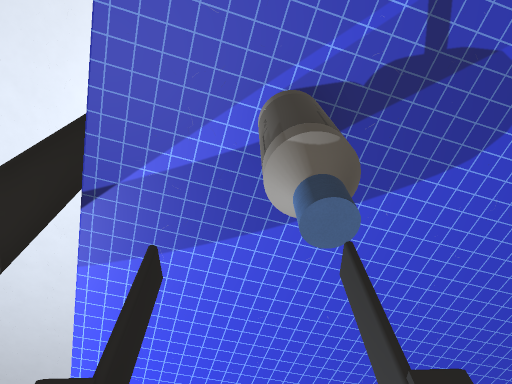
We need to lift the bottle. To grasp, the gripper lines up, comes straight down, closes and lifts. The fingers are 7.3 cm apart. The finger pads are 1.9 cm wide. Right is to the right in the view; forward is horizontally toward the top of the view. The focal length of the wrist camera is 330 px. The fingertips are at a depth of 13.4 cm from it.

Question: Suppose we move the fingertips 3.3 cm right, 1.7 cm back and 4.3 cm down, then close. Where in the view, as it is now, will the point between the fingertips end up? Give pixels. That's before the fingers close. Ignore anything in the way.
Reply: (310, 231)

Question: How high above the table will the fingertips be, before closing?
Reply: 13.3 cm

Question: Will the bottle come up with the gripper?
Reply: No

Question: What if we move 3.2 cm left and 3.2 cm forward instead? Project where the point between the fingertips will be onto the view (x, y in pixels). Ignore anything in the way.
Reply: (160, 191)

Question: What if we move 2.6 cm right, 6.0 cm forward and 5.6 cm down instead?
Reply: (303, 81)
